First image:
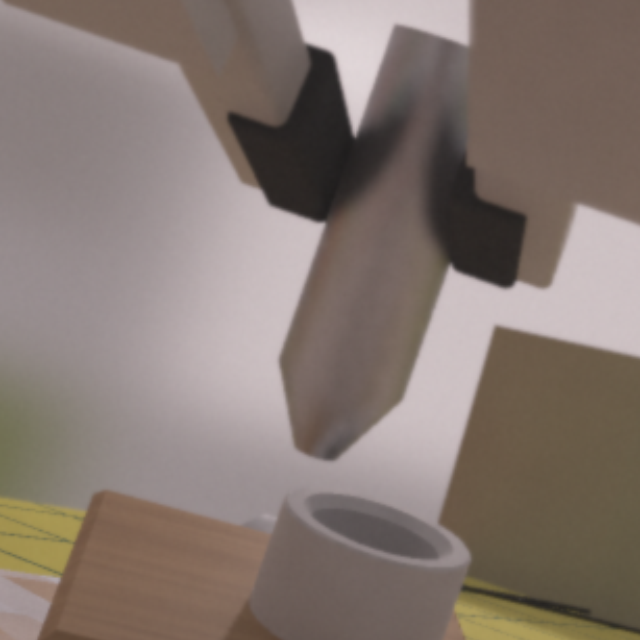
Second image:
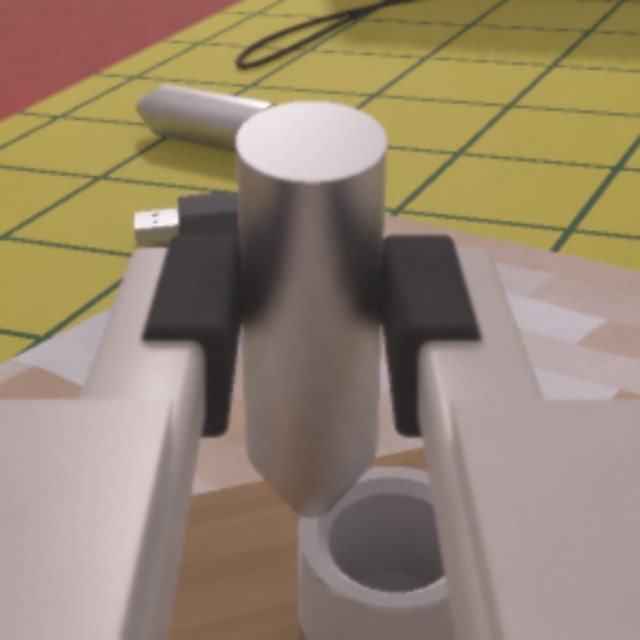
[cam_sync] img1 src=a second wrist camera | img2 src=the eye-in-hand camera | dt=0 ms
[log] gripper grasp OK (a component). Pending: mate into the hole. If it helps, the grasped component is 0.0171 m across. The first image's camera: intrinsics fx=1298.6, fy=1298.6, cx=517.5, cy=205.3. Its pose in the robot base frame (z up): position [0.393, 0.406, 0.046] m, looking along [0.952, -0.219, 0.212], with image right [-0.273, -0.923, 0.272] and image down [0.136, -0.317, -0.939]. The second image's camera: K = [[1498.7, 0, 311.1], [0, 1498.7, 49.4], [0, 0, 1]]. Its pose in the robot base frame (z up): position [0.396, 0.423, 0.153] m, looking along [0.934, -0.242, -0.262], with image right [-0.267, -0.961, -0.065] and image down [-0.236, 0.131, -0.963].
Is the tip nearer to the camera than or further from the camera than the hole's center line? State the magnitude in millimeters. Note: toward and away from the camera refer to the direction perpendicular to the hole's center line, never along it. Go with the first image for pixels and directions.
further, 1 mm
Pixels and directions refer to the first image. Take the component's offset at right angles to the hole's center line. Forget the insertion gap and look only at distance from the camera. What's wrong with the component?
Too far from the camera.
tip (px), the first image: [315, 452]
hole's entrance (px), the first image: [379, 525]
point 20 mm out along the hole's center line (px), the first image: [429, 380]
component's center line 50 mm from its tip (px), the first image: [441, 89]
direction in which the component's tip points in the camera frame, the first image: [-0.33, 0.94, 0.02]
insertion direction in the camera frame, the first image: [-0.33, 0.94, 0.02]
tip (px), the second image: [311, 501]
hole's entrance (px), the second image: [393, 533]
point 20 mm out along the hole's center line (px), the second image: [397, 419]
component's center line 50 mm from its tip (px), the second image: [311, 182]
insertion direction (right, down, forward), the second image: [0.00, 0.88, 0.48]
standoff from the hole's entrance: 6 mm
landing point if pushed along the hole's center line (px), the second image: [311, 536]
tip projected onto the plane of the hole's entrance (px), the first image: [299, 497]
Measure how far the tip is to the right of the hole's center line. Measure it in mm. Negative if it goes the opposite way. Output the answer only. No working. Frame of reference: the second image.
-11
